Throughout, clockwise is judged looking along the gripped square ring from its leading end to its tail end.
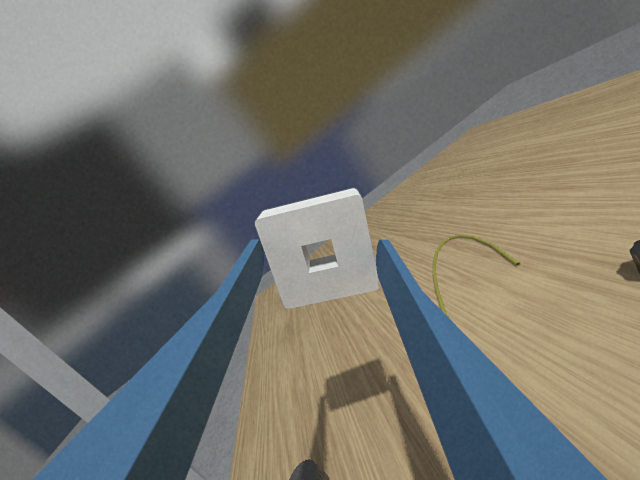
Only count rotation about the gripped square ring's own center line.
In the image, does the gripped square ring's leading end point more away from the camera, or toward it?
Away
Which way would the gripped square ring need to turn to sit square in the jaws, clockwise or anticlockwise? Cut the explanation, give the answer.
Anticlockwise
